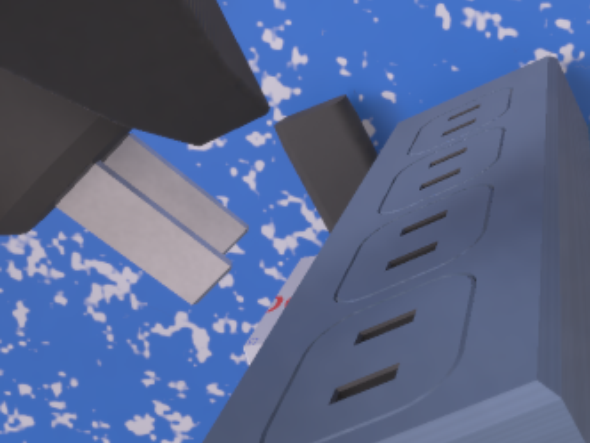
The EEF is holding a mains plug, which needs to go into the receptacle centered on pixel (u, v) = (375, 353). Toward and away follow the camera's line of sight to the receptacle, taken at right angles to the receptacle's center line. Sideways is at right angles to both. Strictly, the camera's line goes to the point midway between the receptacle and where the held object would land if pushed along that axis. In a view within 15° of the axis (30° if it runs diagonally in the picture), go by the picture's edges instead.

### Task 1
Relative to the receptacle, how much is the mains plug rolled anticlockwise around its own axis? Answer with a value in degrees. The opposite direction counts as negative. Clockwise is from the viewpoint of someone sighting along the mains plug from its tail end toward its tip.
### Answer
11
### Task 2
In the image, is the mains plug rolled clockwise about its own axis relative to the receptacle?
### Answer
no
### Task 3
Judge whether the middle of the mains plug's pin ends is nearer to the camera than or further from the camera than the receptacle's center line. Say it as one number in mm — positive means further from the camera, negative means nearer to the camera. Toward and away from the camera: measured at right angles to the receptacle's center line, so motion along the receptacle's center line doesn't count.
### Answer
12.5
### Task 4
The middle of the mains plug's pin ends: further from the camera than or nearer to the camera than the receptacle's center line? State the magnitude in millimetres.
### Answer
further, 12.5 mm
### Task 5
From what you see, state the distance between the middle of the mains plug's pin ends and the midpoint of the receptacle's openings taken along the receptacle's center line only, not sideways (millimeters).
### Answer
15.0 mm
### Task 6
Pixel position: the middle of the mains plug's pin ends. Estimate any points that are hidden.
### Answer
(224, 264)
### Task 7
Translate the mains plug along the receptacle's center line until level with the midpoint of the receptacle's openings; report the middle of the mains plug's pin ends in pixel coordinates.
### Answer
(291, 363)
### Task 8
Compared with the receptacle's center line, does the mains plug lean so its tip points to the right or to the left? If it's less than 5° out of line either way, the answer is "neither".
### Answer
right
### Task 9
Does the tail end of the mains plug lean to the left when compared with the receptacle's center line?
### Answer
yes
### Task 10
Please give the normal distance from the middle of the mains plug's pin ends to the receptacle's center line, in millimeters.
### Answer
15.2 mm
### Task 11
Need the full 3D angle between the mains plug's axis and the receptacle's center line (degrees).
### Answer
19°
